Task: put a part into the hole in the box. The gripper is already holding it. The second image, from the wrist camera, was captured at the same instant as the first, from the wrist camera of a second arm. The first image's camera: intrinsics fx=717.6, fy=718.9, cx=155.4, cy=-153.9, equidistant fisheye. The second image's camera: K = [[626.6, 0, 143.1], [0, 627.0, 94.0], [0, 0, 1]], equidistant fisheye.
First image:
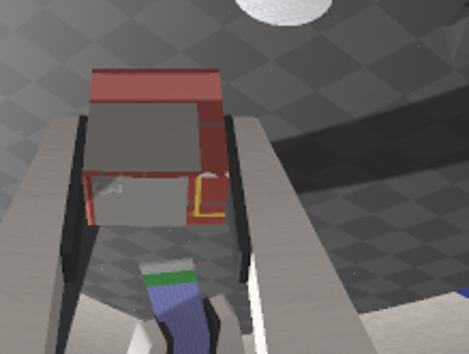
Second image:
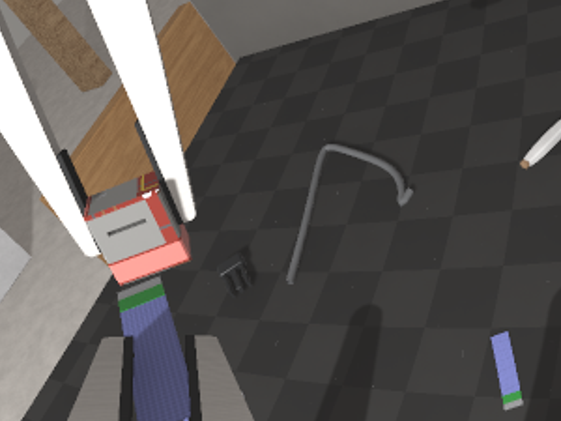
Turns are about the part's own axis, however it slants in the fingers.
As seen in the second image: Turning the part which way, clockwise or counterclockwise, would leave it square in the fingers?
clockwise
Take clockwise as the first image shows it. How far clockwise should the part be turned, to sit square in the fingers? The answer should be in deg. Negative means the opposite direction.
-21
